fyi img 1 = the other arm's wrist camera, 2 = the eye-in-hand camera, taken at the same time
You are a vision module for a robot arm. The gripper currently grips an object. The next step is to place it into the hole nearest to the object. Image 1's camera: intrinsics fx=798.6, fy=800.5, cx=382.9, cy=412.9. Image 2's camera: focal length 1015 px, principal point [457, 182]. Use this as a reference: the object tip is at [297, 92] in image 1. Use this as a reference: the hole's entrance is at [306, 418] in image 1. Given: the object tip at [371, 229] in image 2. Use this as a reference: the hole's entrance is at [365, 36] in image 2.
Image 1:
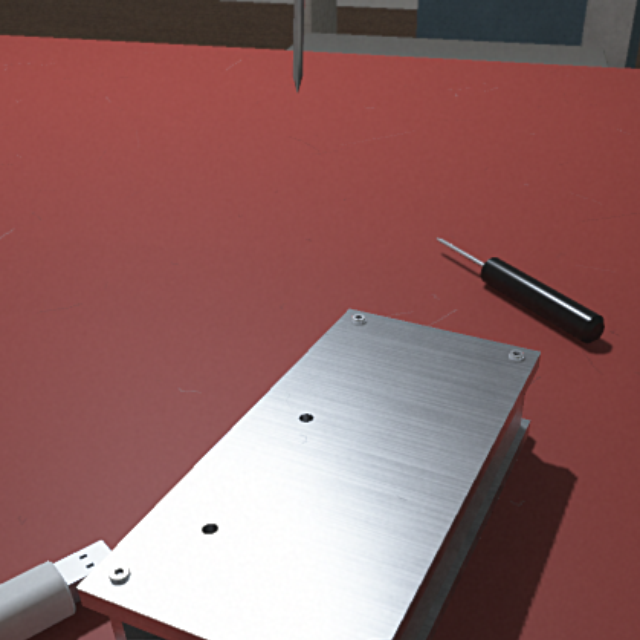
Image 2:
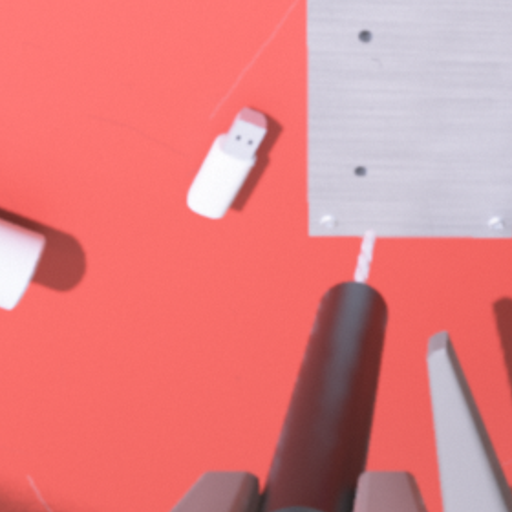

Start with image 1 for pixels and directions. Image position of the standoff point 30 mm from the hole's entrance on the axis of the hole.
[300, 306]
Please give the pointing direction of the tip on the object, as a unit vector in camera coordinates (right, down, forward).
[-0.05, 0.96, 0.26]
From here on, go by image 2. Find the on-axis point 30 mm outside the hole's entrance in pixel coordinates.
[367, 107]
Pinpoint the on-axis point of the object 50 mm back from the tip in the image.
[342, 361]
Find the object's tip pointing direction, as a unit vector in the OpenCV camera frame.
[0.00, -0.32, 0.95]
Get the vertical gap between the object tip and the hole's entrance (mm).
73.9 mm
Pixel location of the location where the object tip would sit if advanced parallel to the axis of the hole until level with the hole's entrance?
[365, 25]
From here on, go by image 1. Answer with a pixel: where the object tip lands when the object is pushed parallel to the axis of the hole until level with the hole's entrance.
[312, 411]
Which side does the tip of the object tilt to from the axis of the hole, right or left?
left
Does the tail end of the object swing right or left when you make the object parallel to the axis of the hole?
left
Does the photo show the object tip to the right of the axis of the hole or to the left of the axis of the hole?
right
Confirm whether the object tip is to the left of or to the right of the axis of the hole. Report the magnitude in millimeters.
right, 1.5 mm
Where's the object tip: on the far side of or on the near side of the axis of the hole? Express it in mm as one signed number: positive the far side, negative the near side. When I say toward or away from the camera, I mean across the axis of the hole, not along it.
+2.7
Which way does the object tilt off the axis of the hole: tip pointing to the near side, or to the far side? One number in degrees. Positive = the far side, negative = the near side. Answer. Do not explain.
-21
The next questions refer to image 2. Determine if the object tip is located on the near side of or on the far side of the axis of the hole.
near side
